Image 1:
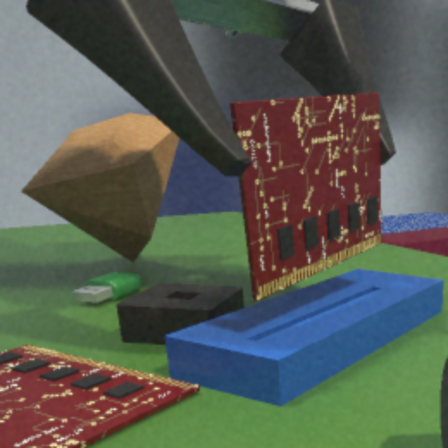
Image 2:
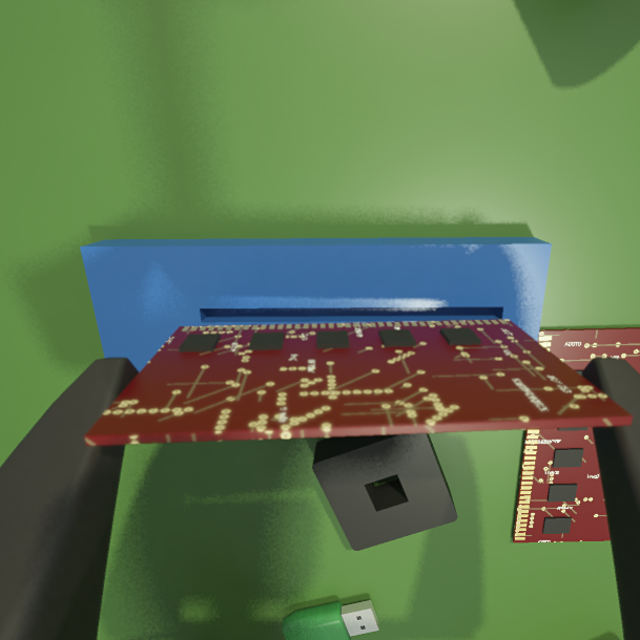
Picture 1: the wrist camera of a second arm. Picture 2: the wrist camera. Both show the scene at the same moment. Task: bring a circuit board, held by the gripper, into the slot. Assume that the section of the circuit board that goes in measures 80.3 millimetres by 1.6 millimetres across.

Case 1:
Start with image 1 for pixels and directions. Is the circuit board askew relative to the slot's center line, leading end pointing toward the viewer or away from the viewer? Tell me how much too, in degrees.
away, 4°
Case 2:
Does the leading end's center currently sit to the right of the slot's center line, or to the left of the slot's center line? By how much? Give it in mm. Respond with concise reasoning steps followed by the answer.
Leading end at (326, 268), slot at (323, 309)
Gap along the axis ≈ 15.4 mm
Pushed straight in, it lands at (327, 310)
Its miss has a component of 4.1 px to the right
Scale that way ≈ 2.74 px/mm
Offset = 4.1 / 2.74 = 1.5 mm
Answer: right, 1.5 mm
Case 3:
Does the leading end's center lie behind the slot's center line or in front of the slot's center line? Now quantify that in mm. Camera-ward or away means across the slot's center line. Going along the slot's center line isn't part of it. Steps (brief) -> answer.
Image 1: leading end at (326, 268), slot at (323, 309)
Image 2: leading end at (347, 325), slot at (351, 314)
Let g be the gap along the axis, d the offset away from image 1's camera, and s the offset to the right in image 1
s ≈ 1.5 mm
In image 1 it looks 14.8 mm out along the axis: 0.96 g + 0.26 d = 14.8
In image 2 it looks -0.7 mm across the axis (right is positive): -0.8 d - 0.6 s = -0.7
Solving: g = 15.5 mm, d = -0.2 mm
Answer: in front, 0.2 mm
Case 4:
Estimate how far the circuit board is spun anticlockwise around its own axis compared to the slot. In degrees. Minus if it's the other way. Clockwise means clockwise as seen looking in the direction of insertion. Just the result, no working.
0
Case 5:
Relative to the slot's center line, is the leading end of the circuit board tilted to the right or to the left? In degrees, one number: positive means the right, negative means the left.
2
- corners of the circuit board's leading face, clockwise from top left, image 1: (256, 298), (376, 244), (379, 244), (260, 299)
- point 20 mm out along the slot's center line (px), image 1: (321, 254)
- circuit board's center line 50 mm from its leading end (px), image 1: (317, 114)
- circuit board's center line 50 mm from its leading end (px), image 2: (366, 416)
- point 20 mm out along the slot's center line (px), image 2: (350, 336)
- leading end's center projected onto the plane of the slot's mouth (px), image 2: (349, 309)
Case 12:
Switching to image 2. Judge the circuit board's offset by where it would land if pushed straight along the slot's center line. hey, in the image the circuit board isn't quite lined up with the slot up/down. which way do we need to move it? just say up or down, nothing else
down
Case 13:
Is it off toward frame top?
Yes
